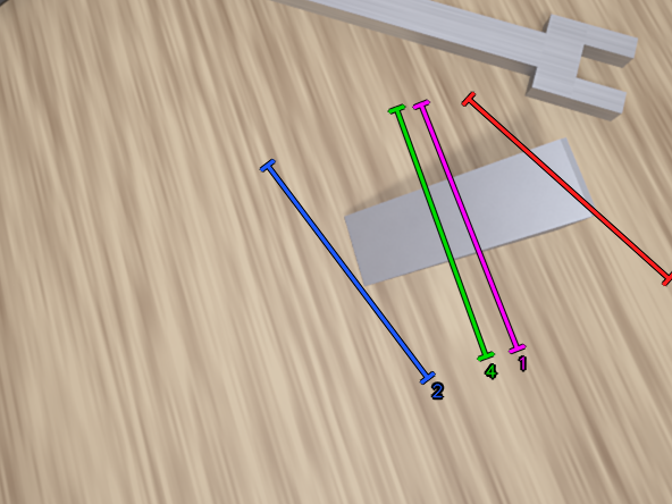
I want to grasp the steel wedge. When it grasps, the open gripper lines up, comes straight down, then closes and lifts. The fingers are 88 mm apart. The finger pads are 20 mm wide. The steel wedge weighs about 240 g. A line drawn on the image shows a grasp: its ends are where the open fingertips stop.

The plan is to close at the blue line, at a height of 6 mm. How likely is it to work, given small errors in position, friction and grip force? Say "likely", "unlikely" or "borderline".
unlikely
